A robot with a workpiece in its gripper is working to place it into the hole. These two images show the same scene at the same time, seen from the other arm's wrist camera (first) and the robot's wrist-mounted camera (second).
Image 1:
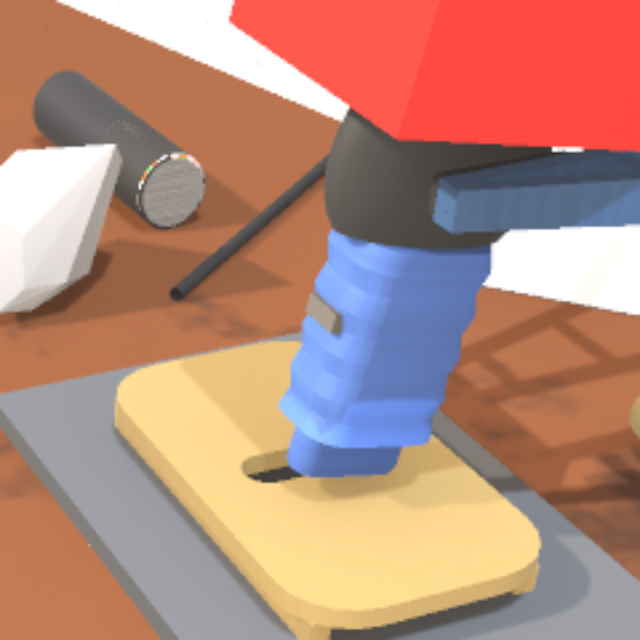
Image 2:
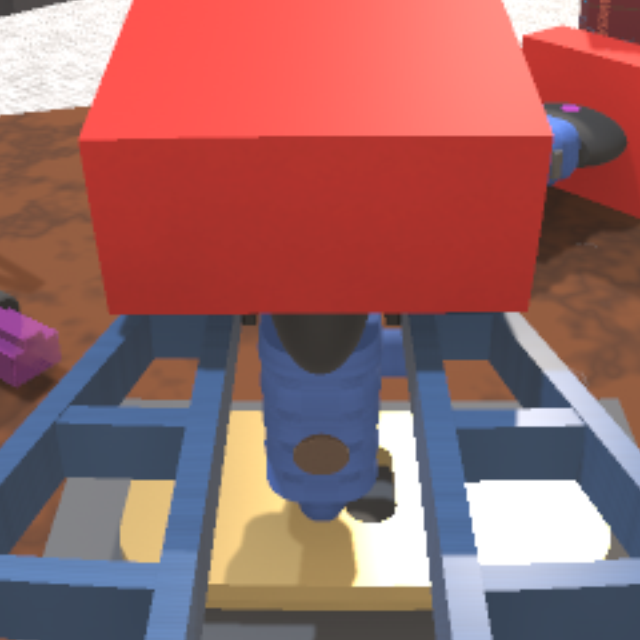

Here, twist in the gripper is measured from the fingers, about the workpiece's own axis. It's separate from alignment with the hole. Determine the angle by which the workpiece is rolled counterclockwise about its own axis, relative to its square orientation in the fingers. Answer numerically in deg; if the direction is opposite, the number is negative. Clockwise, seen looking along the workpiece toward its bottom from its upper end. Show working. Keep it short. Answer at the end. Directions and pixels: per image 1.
Across its bottom, its midline runs from [291, 467] to [387, 463]
Square in the fingers, that would run from [291, 467] to [387, 463]
So it's rolled about 0°
=> 0
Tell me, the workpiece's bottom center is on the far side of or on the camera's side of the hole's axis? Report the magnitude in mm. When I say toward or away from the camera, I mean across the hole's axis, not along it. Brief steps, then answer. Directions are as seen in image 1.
Image 1: bottom at [340, 465], hole at [300, 461]
Image 2: bottom at [322, 476], hole at [369, 481]
Let g be the gap along the axis, d the offset away from image 1's camera, and s the offset to the right in image 1
s ≈ 5.6 mm
In image 1 it looks -0.1 mm out along the axis: 0.86 g + 0.51 d - 0.01 s = -0.1
In image 2 it looks -6.7 mm across the axis (right is positive): 0.87 d - 0.5 s = -6.7
Solving: g = 2.6 mm, d = -4.5 mm
=> camera's side, 4.5 mm
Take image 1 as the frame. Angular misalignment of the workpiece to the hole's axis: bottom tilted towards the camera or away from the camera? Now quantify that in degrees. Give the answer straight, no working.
towards, 5 deg
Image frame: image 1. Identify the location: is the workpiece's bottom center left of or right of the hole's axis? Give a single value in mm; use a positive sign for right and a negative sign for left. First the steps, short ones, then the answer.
Bottom at [340, 465], hole at [300, 461]
Gap along the axis ≈ 2.7 mm
Pushed straight in, it lands at [337, 481]
Its miss has a component of 39.8 px right
Scale that way ≈ 7.16 px/mm
Offset = 39.8 / 7.16 = 5.6 mm
=> 5.6
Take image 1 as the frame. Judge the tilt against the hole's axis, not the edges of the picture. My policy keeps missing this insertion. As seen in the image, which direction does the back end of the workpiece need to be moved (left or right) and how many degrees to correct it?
Left, 9 degrees
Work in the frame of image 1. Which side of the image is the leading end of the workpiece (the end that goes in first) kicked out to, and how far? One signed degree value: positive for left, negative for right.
9°
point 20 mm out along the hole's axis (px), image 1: [316, 330]
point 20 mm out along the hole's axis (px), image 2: [373, 368]
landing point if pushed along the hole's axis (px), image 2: [322, 491]
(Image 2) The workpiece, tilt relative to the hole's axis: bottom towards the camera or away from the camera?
away
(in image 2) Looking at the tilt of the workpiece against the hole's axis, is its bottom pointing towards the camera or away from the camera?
away
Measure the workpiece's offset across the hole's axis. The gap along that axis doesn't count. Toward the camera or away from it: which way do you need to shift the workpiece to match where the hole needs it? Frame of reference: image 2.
Away
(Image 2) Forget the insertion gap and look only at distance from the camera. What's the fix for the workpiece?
Move it away from the camera.
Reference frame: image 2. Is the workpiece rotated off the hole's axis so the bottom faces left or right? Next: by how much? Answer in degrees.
0 deg
